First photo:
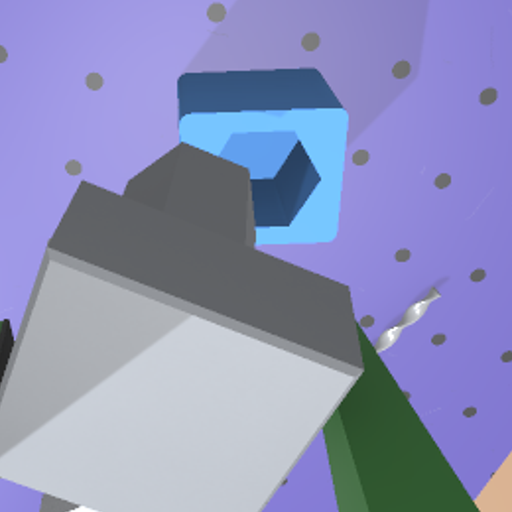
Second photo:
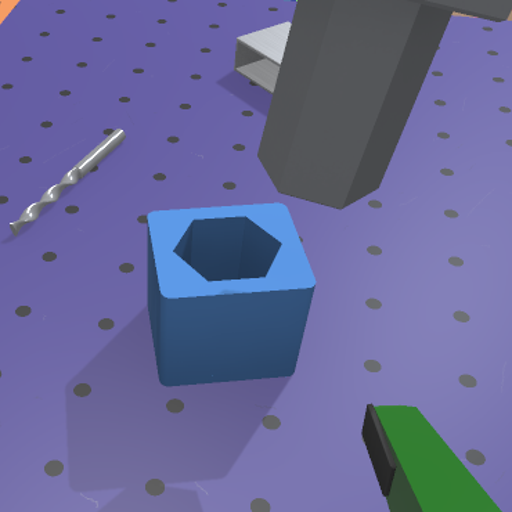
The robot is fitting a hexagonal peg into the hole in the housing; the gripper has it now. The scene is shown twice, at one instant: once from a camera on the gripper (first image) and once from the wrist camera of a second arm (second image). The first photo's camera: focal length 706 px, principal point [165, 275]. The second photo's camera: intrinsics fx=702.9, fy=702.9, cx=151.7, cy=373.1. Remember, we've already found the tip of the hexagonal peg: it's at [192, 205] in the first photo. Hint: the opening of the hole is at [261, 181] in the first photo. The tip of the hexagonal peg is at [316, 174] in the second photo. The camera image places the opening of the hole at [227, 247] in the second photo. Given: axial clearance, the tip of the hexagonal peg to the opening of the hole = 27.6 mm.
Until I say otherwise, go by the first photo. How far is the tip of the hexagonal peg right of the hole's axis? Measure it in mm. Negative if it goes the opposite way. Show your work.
Tip at [192, 205], hole at [261, 181]
Gap along the axis ≈ 27.6 mm
Pushed straight in, it lands at [189, 159]
Its miss has a component of 67.1 px left
Scale that way ≈ 3.79 px/mm
Offset = 67.1 / 3.79 = 17.7 mm
=> -17.7
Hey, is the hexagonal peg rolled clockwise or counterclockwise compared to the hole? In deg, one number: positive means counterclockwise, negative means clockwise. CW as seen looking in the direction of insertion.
-23
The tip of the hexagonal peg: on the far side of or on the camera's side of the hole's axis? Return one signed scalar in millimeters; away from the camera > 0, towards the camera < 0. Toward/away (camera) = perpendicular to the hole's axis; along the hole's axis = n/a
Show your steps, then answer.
The first photo: tip at [192, 205], hole at [261, 181]
The second photo: tip at [316, 174], hole at [227, 247]
Let g be the gap along the axis, d the offset away from the first photo's camera, and s the offset to the right in the first photo
s ≈ -17.7 mm
In the first photo it looks 0.7 mm out along the axis: 0.42 g + 0.9 d + 0.1 s = 0.7
In the second photo it looks 20.2 mm out along the axis: 0.78 g + 0.57 d - 0.26 s = 20.2
Solving: g = 27.3 mm, d = -10.0 mm
=> -10.0
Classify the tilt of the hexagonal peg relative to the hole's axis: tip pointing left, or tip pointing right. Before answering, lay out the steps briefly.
Tip at [192, 205]
50 mm back along its center line: [167, 336]
If it were straight, that would be at [202, 334]
The difference has a component of 35.3 px left
At about 5.86 px/mm, that's 35.3 / 5.86 = 6.0 mm
Its rear end leans asin(6.0 / 50) = 7° that way, so its tip points right
=> Right
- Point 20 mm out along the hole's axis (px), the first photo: [271, 214]
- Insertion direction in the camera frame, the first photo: [0.00, -0.52, 0.85]
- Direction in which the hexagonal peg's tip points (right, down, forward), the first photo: [0.12, -0.53, 0.84]
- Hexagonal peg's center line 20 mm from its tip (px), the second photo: [341, 99]
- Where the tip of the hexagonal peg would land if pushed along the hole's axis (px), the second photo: [299, 258]
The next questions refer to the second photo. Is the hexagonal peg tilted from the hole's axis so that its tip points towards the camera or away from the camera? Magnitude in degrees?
3° towards
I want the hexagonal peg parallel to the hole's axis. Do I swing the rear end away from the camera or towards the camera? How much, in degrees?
3° towards
